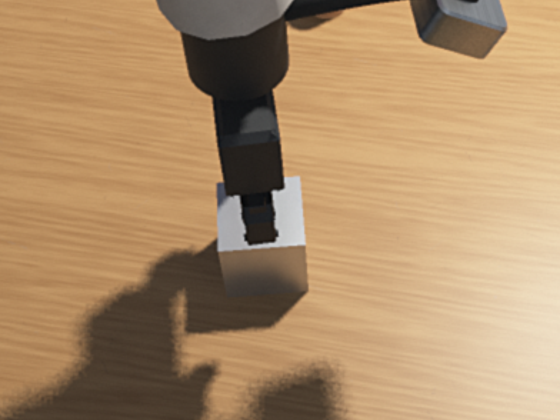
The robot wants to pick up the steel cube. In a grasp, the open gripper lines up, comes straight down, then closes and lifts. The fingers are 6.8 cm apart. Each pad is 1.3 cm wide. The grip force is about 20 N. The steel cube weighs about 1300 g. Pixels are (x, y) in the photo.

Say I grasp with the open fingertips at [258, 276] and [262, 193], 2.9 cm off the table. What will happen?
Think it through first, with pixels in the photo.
Way in: clear.
The fingers overlap it by 2.6 cm from their tips.
Width at the pads: 5.7 cm
Once gripped, the pads press on it about 10° from head-on.
Weight: about 1300 g
Center of mass: [263, 237], 0.2 cm horizontally from the middle of where it's gripped
The pads can hold that.
Answer: It's held firmly, and lifts cleanly.
